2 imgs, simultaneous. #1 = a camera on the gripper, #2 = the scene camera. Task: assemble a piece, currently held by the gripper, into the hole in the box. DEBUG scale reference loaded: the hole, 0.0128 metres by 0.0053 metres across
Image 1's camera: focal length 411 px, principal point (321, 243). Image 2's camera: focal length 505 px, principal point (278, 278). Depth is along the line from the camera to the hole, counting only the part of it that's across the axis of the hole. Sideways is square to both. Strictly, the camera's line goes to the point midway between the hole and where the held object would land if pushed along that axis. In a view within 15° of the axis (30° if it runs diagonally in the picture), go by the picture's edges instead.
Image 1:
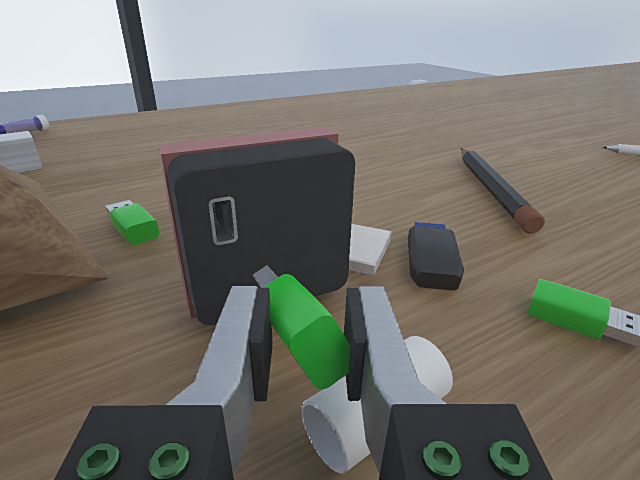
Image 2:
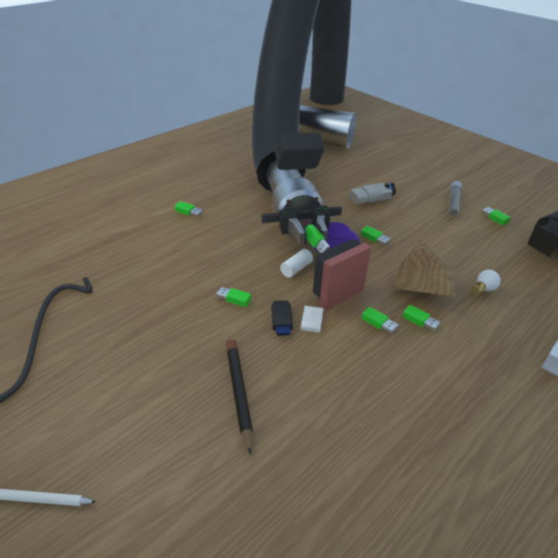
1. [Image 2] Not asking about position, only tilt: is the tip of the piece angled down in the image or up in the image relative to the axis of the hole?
Down
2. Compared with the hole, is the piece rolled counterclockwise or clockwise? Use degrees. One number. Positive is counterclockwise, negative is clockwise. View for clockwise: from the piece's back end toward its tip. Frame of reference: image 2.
22.9
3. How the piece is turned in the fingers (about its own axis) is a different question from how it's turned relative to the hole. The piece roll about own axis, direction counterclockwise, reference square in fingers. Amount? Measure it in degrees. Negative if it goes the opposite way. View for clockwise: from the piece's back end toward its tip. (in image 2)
29.1
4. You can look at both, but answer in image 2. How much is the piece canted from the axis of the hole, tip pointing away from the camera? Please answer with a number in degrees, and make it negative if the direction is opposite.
8.7
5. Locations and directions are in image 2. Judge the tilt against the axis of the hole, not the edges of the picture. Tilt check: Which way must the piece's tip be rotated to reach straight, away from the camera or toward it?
The tip must be rotated 8.7° toward the camera.
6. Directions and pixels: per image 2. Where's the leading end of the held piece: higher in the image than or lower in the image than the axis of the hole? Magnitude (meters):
Lower, 0.0102 m
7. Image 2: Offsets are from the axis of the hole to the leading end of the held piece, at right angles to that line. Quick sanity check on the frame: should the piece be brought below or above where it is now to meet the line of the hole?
Above
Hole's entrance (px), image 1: (223, 221)
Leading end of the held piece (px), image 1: (271, 287)
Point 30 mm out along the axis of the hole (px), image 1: (256, 276)
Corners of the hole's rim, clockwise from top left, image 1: (211, 202), (230, 199), (234, 239), (217, 242)
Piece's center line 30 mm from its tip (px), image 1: (314, 341)
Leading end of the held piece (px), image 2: (326, 250)
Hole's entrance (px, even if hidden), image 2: (345, 253)
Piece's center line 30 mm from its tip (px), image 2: (310, 232)
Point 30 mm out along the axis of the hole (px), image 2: (326, 239)
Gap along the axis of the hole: 0.0237 m
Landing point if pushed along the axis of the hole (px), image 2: (340, 261)
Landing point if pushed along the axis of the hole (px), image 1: (244, 244)
